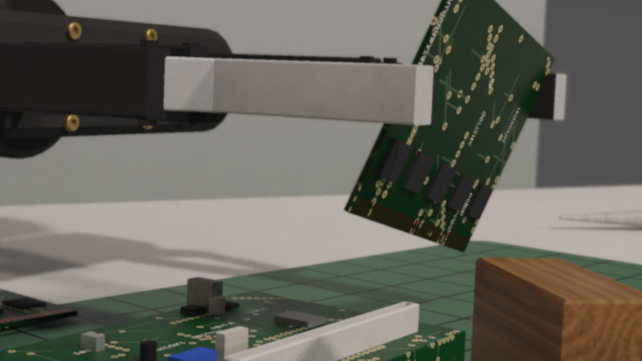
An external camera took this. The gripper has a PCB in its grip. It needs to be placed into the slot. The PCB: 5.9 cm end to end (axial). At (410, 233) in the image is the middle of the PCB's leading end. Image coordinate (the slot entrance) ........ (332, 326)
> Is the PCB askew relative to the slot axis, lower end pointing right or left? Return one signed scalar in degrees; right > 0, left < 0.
-22
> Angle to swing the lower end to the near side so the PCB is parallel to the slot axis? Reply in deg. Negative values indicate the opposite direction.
-4
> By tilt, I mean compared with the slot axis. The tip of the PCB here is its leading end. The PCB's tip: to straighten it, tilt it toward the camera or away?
Away, by 4°.
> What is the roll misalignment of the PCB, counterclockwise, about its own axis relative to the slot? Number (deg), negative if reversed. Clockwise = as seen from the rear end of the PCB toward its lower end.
2
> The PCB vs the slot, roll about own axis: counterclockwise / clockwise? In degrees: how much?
counterclockwise, 2 degrees
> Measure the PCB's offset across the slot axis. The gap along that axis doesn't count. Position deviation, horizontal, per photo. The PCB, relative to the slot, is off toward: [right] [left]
Right
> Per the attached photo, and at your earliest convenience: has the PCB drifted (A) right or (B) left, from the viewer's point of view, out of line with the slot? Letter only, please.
A
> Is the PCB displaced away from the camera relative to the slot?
Yes
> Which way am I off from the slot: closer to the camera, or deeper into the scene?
Deeper into the scene.
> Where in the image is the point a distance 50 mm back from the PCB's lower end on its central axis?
(496, 49)
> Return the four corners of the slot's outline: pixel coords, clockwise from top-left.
(235, 355), (403, 303), (410, 304), (242, 357)
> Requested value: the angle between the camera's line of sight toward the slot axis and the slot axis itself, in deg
77 degrees
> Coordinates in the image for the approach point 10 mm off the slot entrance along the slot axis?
(334, 283)
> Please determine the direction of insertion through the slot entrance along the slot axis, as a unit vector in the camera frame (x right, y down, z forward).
[-0.04, 1.00, 0.08]
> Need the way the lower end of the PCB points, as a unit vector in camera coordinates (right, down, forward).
[-0.42, 0.91, 0.03]
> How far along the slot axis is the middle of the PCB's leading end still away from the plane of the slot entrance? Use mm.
18 mm
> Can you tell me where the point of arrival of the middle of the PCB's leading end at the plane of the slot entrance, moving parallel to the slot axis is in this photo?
(406, 306)
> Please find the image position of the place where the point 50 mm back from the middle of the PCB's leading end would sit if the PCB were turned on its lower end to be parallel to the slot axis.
(420, 30)
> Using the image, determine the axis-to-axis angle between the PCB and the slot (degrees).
23 degrees
